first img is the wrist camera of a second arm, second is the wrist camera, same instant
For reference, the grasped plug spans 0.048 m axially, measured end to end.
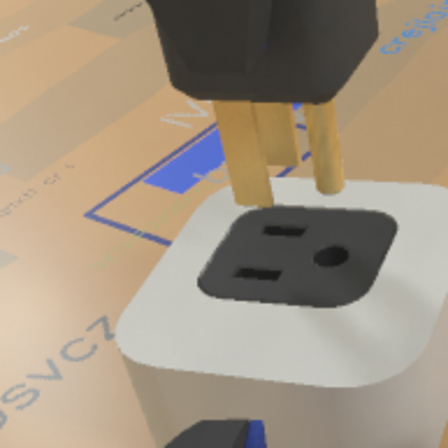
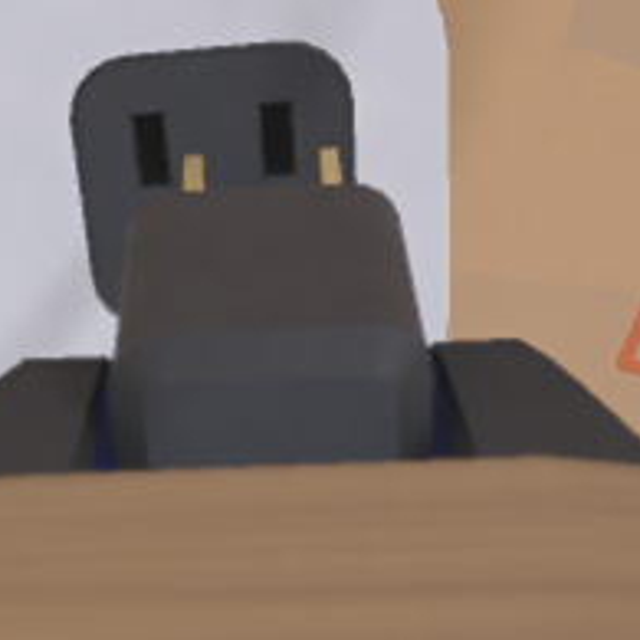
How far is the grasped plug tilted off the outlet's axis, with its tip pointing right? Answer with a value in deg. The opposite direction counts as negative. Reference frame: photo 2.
0
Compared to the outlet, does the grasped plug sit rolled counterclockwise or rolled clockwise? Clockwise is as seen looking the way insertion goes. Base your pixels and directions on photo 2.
Clockwise
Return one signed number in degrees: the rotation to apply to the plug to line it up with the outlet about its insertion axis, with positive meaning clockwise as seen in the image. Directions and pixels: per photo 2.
-2
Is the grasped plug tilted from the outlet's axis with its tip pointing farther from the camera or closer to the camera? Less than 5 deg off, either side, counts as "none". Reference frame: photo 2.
none
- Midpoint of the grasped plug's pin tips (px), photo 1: (298, 186)
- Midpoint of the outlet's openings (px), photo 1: (298, 252)
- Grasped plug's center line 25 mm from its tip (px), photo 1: (271, 32)
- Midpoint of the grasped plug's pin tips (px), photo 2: (263, 231)
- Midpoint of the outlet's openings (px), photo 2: (217, 193)
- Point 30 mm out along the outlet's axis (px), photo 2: (214, 336)
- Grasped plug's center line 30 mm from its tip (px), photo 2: (269, 389)
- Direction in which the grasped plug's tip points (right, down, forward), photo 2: [0.04, -0.56, 0.83]
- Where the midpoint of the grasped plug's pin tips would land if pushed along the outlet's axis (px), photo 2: (262, 190)
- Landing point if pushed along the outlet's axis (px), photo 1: (306, 237)
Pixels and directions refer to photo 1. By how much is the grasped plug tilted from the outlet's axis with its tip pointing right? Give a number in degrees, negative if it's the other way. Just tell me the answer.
0
